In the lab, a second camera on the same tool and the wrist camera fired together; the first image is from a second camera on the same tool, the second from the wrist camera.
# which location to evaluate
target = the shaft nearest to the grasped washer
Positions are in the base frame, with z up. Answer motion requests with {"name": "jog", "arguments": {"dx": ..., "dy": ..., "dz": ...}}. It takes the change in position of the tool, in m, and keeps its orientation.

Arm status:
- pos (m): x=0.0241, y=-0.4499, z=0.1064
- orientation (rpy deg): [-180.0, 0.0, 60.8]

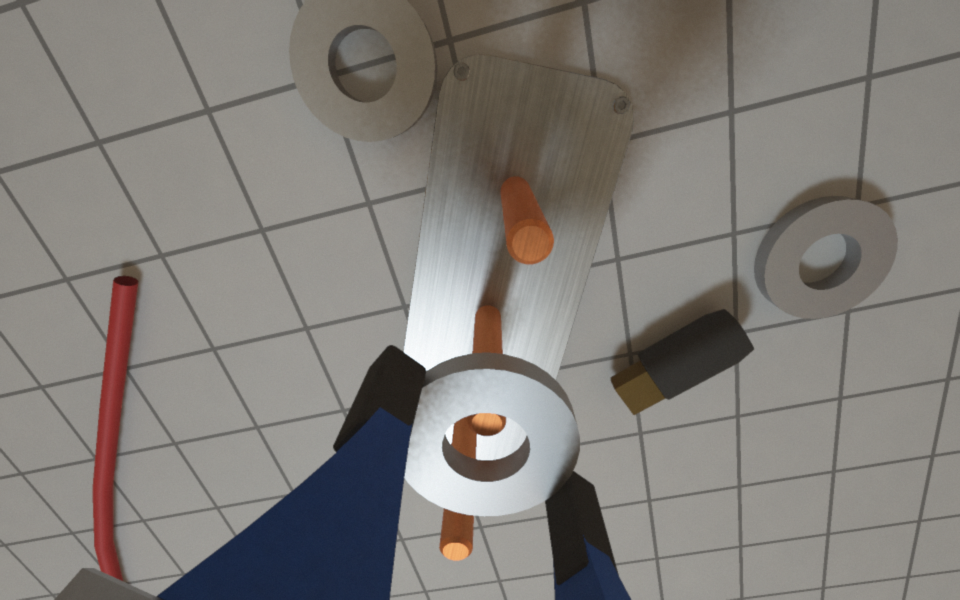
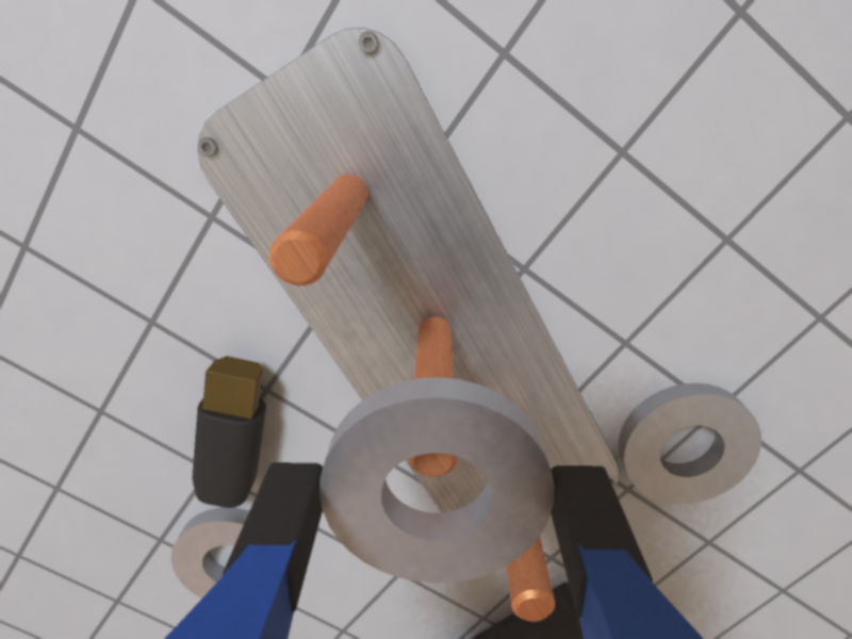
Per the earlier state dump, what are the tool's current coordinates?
x=0.0241, y=-0.4499, z=0.1064
